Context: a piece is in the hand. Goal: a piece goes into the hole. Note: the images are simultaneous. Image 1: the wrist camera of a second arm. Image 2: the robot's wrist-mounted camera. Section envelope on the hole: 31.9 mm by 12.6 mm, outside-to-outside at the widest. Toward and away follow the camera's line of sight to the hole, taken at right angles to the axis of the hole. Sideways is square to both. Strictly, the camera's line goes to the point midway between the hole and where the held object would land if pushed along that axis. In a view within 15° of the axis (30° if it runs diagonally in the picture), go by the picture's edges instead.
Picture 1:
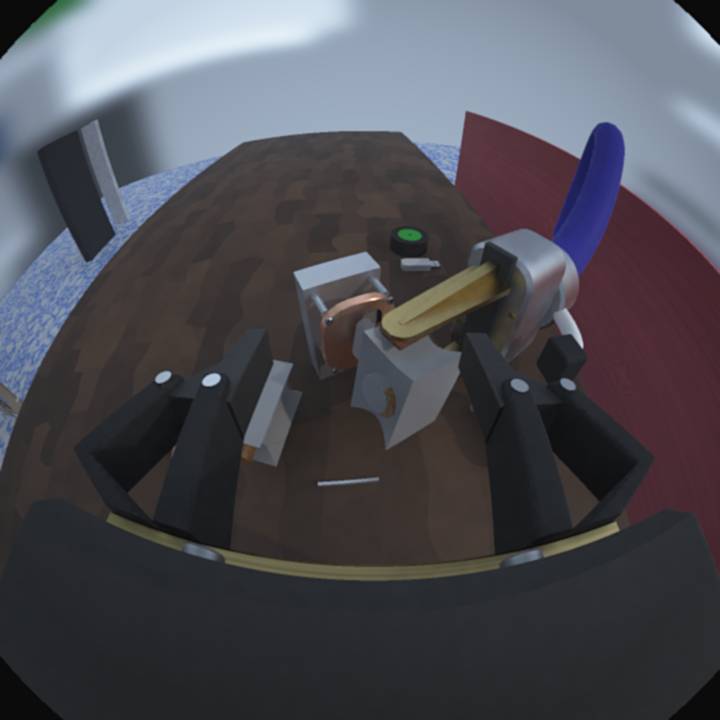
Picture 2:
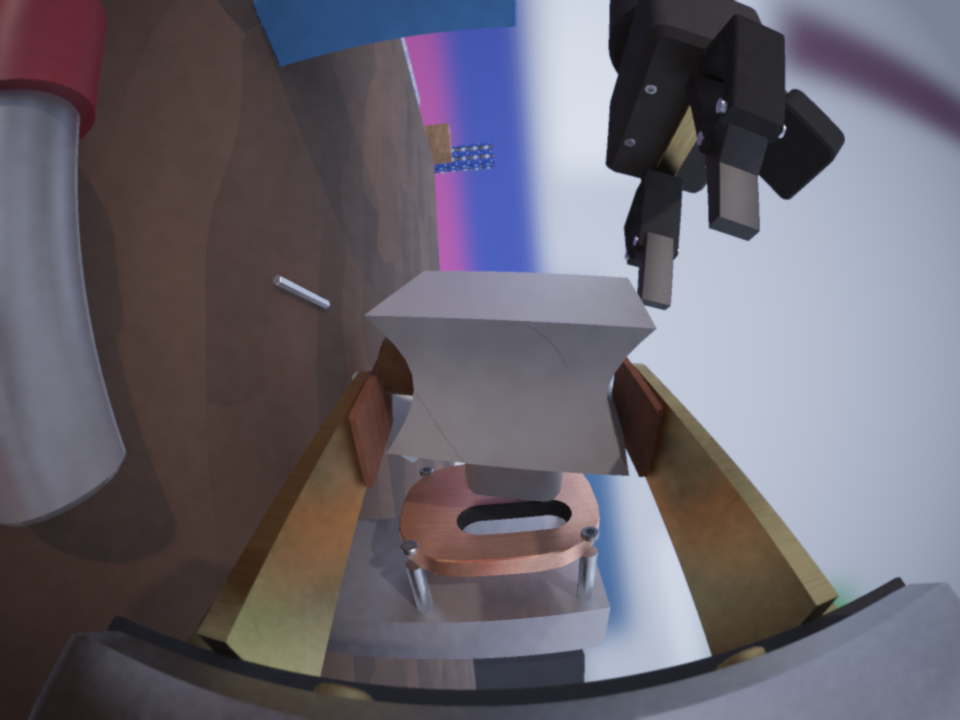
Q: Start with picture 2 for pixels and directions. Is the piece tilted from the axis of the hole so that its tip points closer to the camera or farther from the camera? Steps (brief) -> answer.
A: If it were straight, the piece would be seen about 56° from end-on
It's seen about 47° from end-on
Its tail end leans 56 - 47 = 9° closer to the camera, so its tip points farther from the camera
Final answer: Farther
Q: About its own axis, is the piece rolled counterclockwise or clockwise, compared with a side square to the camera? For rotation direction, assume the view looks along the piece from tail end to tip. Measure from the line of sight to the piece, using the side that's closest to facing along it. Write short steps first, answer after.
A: Across its tip, its midline runs from [469, 483] to [557, 491]
Square to the camera, that would run from [468, 486] to [557, 488]
So it's rolled about 7° clockwise
Final answer: Clockwise
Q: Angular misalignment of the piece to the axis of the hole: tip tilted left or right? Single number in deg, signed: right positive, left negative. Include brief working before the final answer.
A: Tip at [513, 487]
50 mm back along its center line: [515, 332]
If it were straight, that would be at [501, 324]
The difference has a component of 13.2 px right
At about 4.0 px/mm, that's 13.2 / 4.0 = 3.3 mm
Its tail end leans asin(3.3 / 50) = 4° that way, so its tip points left
Final answer: -4
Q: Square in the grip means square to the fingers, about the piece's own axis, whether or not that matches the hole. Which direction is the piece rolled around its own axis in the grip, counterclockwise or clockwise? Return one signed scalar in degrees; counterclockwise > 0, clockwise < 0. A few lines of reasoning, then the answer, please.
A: Across its tip, its midline runs from [469, 483] to [557, 491]
Square in the fingers, that would run from [468, 489] to [557, 485]
So it's rolled about 12° clockwise
Final answer: -12
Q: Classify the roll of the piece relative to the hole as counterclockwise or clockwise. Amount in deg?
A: Clockwise, 12 degrees
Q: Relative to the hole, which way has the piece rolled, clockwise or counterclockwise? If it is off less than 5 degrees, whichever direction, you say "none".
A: Clockwise
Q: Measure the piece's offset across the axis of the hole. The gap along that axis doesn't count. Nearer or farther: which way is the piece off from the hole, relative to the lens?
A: Farther
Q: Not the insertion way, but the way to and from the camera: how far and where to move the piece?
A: 9.6 mm closer to the camera
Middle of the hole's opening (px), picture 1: [371, 328]
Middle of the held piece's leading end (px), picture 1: [360, 336]
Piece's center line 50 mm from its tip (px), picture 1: [413, 391]
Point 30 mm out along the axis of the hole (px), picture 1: [395, 362]
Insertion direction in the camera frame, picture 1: [-0.44, -0.72, 0.54]
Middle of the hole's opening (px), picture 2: [514, 516]
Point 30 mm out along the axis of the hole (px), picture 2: [508, 423]
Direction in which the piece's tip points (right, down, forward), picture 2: [0.03, 0.90, 0.43]
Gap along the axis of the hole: 3.6 mm
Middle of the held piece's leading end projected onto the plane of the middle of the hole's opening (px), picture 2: [513, 497]
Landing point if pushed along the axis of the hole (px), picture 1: [357, 333]
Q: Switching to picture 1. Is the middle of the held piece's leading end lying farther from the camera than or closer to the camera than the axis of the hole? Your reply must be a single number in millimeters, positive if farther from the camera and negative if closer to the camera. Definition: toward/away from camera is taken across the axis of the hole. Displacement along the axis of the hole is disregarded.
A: -4.1
